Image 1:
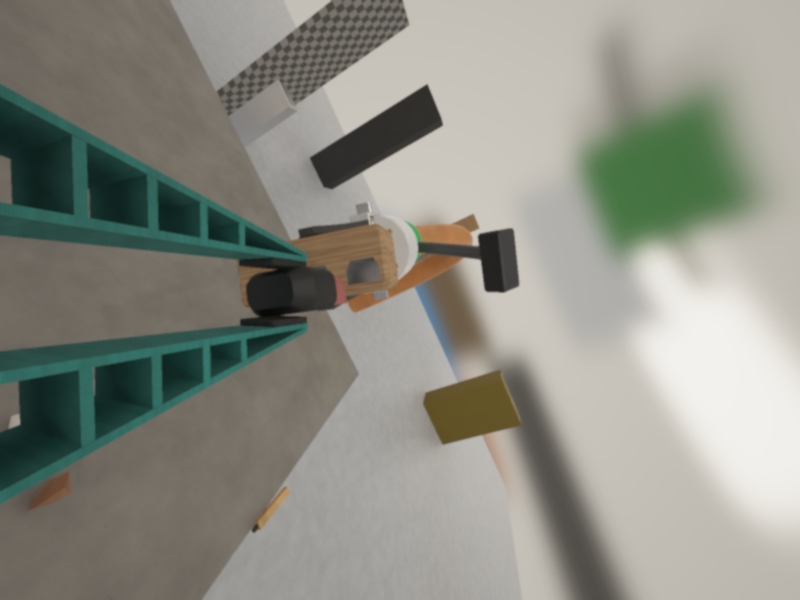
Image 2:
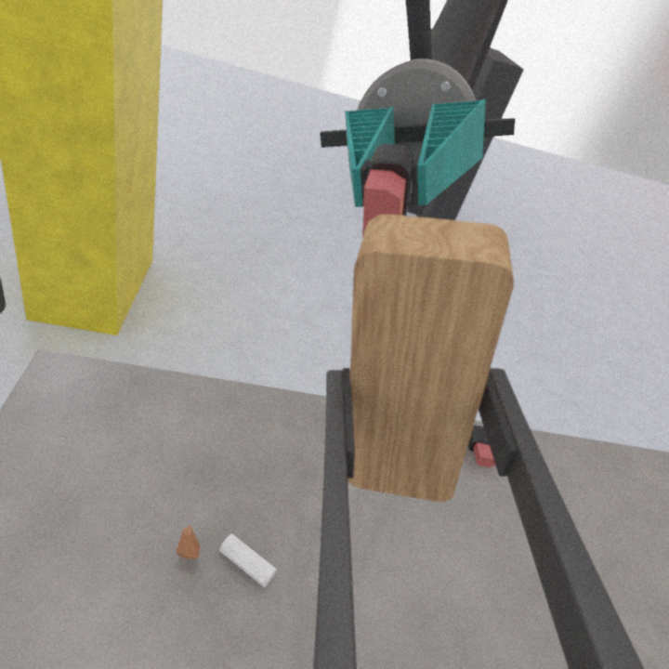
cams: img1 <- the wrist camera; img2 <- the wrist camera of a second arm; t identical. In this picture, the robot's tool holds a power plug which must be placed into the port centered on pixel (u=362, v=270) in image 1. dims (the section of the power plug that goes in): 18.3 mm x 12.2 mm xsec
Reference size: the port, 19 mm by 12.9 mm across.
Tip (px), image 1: (325, 291)
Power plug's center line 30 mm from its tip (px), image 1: (283, 292)
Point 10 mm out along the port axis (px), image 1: (355, 269)
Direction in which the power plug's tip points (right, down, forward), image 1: [0.23, -0.03, 0.97]
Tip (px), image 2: (381, 215)
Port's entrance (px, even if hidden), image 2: (406, 260)
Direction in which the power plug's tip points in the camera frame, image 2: [-0.20, 0.63, -0.75]
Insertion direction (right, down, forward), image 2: [-0.19, 0.64, -0.75]
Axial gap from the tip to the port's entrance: 35 mm
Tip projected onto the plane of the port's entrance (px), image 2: (366, 272)
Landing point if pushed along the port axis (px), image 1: (355, 291)

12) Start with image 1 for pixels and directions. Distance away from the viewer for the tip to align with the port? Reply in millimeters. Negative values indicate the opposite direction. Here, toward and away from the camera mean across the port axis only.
-3

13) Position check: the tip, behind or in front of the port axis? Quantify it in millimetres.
Behind, 3 mm

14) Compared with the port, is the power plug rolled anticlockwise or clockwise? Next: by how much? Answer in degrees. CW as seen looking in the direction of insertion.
0 degrees

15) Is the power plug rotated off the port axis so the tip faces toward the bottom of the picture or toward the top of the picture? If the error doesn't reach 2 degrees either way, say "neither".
neither

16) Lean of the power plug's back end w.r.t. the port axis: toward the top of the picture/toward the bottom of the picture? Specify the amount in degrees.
0 degrees
